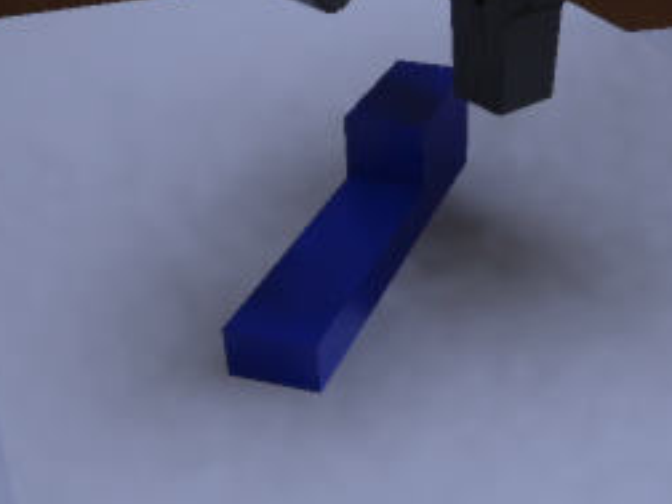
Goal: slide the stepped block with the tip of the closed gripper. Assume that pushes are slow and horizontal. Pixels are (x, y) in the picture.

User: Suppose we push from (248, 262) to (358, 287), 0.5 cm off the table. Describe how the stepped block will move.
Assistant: It slides, and turns counterclockwise by about 30° (seen from above).
